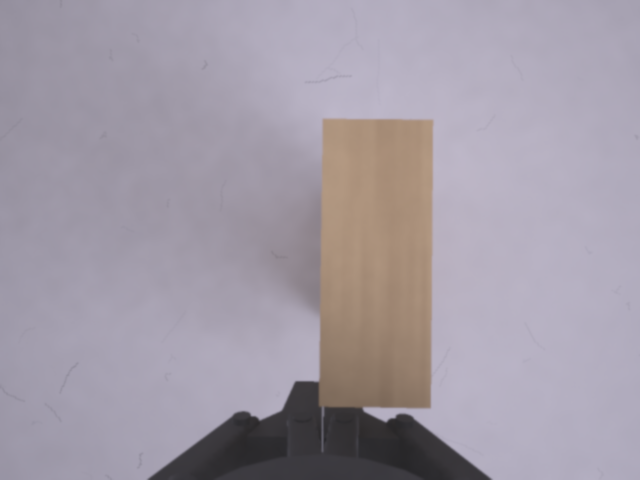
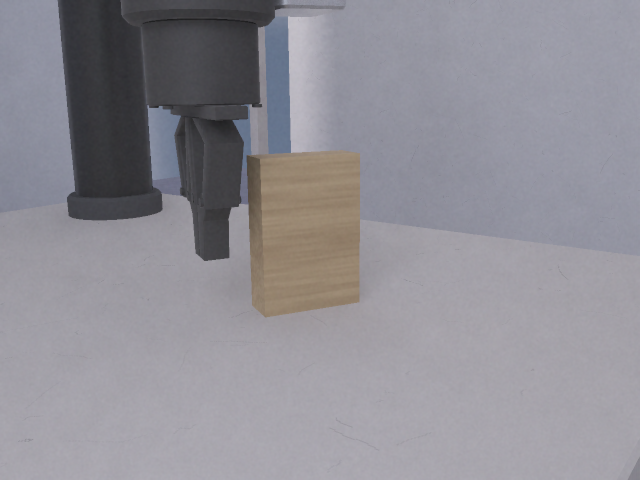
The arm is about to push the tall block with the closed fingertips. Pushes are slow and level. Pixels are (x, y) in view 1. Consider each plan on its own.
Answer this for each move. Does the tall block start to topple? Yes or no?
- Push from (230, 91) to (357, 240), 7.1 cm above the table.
Yes
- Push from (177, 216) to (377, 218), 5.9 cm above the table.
Yes
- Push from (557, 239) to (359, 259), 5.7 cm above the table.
Yes
